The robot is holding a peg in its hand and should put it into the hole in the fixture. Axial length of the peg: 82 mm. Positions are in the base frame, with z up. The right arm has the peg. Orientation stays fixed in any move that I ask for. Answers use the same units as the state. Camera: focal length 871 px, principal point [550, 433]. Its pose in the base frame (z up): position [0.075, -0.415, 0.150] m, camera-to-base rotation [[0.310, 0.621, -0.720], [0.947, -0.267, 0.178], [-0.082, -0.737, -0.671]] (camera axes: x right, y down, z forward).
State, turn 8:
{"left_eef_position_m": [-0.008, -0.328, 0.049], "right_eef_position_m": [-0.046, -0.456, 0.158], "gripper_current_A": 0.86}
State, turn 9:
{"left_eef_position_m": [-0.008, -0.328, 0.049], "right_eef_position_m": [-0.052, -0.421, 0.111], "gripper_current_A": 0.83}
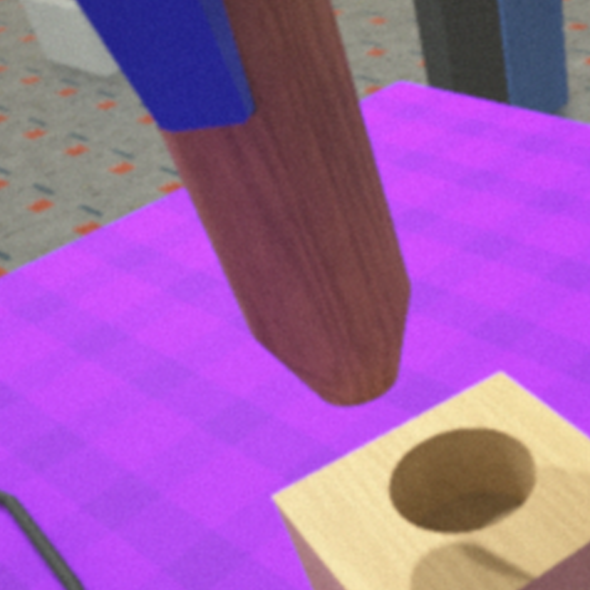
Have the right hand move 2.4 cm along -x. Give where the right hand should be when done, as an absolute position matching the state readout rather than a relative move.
[-0.076, -0.421, 0.111]
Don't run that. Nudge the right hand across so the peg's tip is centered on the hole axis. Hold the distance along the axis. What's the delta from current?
[0.004, 0.014, 0.000]
